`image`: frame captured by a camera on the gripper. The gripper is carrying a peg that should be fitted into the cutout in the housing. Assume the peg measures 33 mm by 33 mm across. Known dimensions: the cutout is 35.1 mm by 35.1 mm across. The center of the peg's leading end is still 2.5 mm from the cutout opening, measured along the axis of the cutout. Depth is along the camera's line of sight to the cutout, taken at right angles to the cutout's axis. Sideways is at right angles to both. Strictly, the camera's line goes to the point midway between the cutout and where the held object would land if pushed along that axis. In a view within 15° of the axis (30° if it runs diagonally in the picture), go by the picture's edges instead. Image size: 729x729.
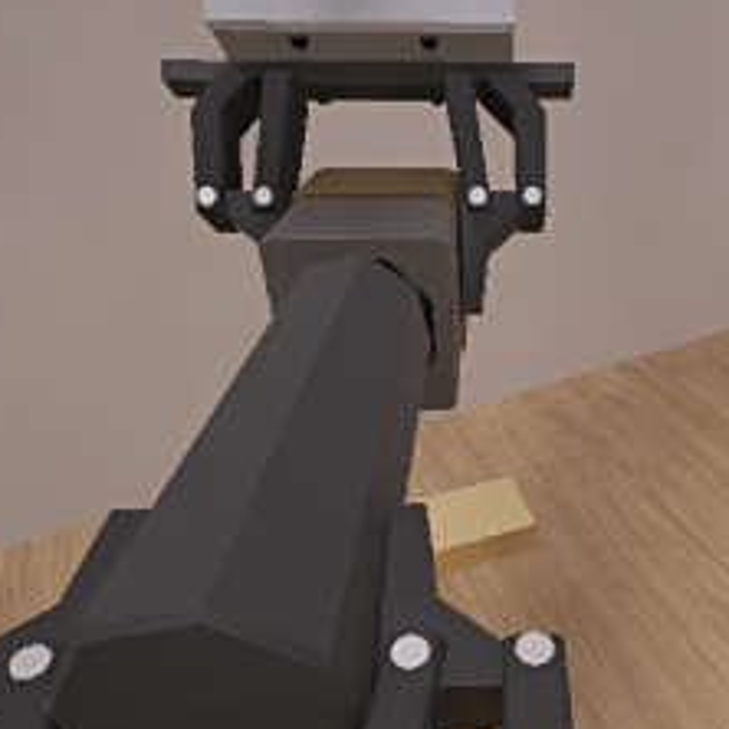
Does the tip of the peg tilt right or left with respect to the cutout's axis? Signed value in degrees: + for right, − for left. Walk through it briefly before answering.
Tip at [358, 326]
50 mm back along its center line: [323, 419]
If it were straight, that would be at [323, 419]
The difference has a component of 0.0 px left
At about 5.44 px/mm, that's 0.0 / 5.44 = 0.0 mm
Its tail end leans asin(0.0 / 50) = 0° that way
Answer: 0
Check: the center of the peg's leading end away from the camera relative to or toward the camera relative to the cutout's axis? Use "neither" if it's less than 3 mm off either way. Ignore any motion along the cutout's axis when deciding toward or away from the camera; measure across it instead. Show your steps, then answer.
Tip at [358, 326], cutout at [364, 331]
Gap along the axis ≈ 2.5 mm
Pushed straight in, it lands at [359, 322]
Its miss has a component of 6.2 px toward the camera
Scale that way ≈ 3.77 px/mm
Offset = 6.2 / 3.77 = 1.6 mm
Answer: neither
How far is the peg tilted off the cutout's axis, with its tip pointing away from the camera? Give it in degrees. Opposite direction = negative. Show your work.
If it were straight, the peg would be seen about 22° from end-on
It's seen about 22° from end-on
Its tail end leans 22 - 22 = 0°
Answer: 0
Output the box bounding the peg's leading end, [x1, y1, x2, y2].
[292, 259, 423, 385]
